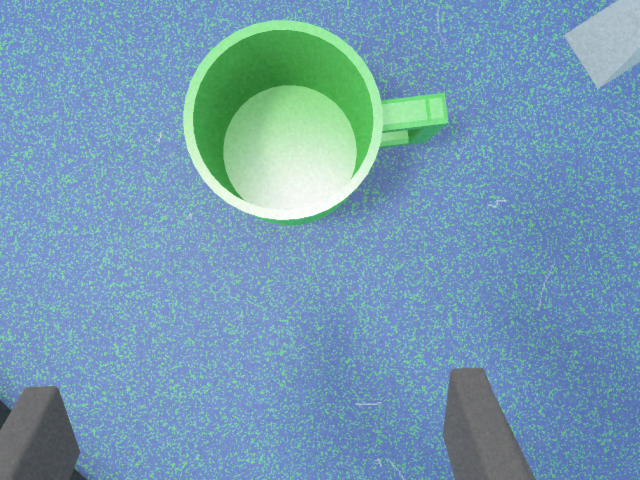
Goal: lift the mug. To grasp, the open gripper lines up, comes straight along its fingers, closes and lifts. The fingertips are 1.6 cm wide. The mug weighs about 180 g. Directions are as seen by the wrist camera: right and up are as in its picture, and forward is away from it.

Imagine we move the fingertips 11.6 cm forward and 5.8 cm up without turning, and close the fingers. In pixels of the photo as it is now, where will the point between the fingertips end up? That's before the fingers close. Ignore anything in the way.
[289, 179]

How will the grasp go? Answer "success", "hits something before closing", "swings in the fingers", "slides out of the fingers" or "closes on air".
success
